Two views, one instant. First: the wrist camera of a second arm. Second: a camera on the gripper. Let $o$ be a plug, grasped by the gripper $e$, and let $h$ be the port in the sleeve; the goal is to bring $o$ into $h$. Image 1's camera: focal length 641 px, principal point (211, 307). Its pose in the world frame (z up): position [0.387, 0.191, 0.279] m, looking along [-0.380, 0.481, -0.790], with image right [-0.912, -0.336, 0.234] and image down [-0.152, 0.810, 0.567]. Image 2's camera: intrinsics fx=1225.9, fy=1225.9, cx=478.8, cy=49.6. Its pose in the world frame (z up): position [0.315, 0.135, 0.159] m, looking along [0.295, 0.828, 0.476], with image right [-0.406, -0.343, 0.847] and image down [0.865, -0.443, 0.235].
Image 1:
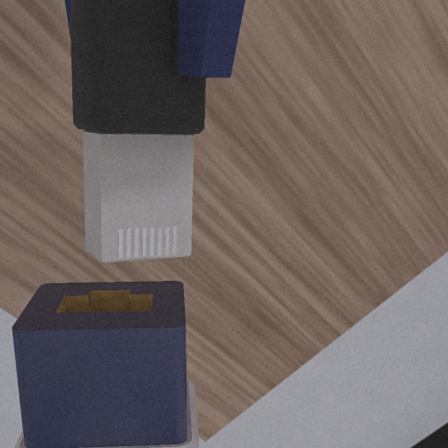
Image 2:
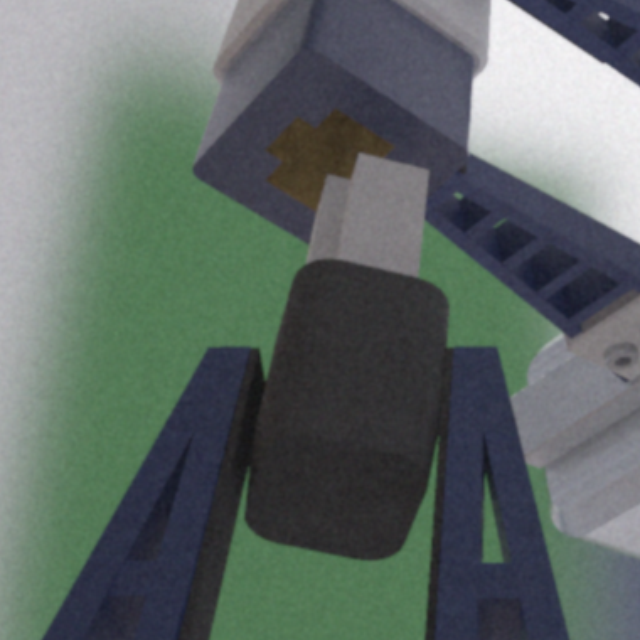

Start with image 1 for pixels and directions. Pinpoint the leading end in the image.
(138, 254)
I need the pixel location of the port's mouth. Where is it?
(106, 303)
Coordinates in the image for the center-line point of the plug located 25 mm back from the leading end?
(138, 40)
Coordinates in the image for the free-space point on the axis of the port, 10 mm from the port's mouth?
(102, 229)
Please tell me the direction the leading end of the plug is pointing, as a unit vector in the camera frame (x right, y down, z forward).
[-0.03, 0.95, 0.30]
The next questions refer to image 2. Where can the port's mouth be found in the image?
(329, 163)
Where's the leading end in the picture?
(379, 206)
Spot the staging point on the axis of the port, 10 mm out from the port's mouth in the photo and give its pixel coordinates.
(314, 233)
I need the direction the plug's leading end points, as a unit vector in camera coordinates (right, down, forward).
[0.03, -0.54, 0.84]
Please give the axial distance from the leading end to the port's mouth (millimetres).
7.6 mm
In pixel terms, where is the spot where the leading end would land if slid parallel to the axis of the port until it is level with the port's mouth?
(387, 155)
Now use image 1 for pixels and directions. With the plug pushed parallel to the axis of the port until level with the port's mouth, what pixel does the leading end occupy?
(140, 311)
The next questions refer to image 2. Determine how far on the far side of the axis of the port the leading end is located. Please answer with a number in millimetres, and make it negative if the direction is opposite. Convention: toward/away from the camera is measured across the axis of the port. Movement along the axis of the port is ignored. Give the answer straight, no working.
-2.4
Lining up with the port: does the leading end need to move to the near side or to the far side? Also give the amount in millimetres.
Far side, 2.4 mm
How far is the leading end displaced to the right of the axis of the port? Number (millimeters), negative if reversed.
5.5
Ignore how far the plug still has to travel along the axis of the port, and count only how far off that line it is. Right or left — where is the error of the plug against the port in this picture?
Right
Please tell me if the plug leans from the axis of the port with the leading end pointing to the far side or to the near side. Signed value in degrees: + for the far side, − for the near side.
2
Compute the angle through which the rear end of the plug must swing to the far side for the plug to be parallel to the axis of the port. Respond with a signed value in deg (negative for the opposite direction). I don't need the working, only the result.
2
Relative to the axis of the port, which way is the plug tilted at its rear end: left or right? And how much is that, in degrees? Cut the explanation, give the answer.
0°
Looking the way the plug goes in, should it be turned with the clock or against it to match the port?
With it
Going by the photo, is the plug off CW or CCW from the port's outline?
It's off 24° CCW.
